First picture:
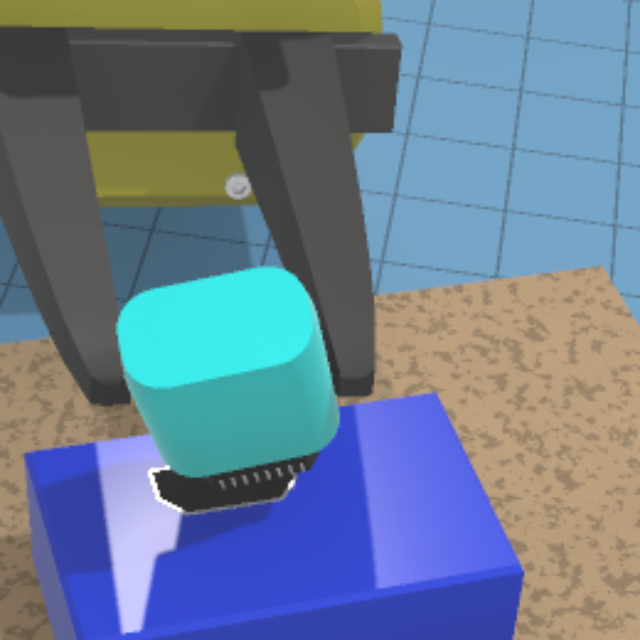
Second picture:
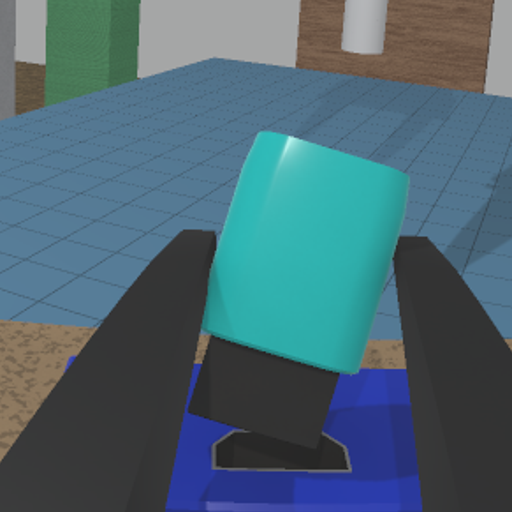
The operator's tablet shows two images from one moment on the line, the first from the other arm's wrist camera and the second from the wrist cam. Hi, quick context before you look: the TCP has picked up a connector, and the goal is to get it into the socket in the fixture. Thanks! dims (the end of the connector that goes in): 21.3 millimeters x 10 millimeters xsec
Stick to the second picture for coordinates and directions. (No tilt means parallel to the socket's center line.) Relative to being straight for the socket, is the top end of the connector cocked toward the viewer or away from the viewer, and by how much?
Away from the viewer, 25°

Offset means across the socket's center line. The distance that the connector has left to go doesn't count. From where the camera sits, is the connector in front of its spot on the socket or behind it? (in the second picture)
in front

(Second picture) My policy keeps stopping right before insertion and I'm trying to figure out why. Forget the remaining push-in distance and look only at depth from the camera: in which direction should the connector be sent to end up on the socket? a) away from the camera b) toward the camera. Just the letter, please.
a

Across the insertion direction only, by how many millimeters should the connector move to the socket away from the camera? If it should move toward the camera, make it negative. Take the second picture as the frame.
+1.1 mm

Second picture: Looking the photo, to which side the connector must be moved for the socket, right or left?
Right

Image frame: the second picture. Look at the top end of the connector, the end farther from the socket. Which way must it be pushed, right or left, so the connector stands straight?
Left

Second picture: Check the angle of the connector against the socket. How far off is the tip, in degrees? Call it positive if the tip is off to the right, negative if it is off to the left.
-13°

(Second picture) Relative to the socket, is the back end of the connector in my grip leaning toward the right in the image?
Yes
